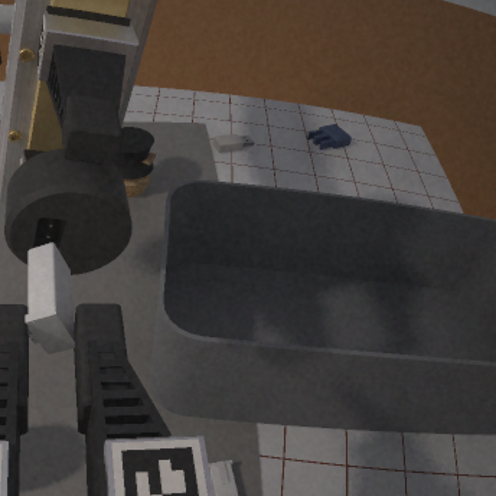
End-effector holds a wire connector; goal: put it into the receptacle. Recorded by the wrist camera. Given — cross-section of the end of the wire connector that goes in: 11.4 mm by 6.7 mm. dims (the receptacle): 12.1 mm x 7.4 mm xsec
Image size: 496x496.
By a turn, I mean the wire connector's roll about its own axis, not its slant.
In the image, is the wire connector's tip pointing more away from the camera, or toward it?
away
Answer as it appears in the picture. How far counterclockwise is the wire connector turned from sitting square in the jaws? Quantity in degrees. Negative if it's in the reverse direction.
+24
